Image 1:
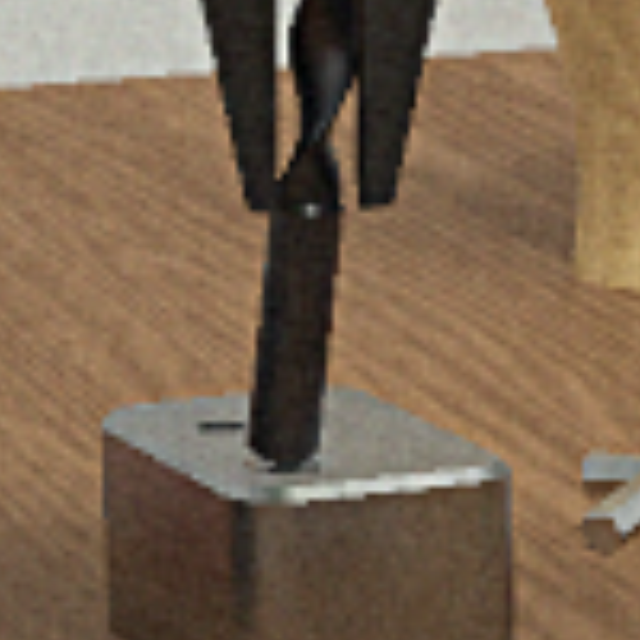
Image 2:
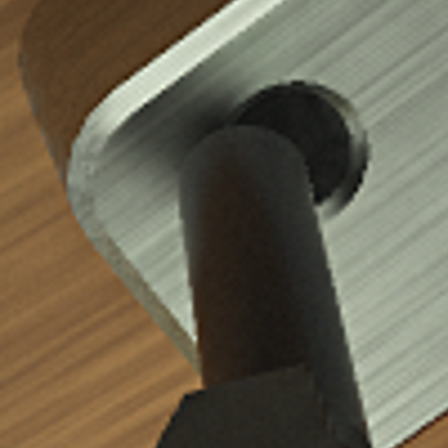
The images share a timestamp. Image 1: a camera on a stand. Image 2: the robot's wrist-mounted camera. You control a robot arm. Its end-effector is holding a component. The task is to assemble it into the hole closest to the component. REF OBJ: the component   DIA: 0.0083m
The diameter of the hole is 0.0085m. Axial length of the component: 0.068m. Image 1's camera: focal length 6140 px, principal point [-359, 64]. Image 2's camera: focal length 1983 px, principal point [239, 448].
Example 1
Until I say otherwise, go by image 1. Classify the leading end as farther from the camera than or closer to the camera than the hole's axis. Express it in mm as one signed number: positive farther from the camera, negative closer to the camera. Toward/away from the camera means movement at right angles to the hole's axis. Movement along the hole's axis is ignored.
-4
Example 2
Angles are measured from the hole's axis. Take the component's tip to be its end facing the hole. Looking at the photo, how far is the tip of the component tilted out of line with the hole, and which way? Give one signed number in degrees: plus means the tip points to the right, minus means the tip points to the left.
-7.2°
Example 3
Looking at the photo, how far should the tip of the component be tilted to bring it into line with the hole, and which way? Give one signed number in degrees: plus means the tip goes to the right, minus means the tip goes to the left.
7.2°
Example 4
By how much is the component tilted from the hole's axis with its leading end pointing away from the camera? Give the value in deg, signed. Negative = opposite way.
9.2
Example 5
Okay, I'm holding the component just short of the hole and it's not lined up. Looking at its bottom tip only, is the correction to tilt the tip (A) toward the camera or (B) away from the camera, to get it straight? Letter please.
A
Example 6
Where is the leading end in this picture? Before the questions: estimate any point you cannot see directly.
[281, 453]
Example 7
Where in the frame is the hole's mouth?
[287, 462]
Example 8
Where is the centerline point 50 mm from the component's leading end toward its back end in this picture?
[325, 30]
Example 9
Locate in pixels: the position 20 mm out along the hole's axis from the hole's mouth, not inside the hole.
[282, 288]
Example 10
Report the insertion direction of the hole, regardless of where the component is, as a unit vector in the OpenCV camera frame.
[0.05, 0.99, 0.15]
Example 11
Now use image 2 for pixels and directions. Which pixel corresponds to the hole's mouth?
[291, 159]
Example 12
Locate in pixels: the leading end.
[241, 177]
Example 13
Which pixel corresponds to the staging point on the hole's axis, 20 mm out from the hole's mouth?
[379, 284]
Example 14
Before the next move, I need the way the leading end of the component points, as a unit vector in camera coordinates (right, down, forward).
[-0.09, -0.61, 0.78]
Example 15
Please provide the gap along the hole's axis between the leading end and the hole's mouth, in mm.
2 mm
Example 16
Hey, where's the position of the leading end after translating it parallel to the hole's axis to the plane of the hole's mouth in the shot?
[234, 167]
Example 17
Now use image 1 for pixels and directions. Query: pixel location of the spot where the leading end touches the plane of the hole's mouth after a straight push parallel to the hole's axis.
[282, 469]
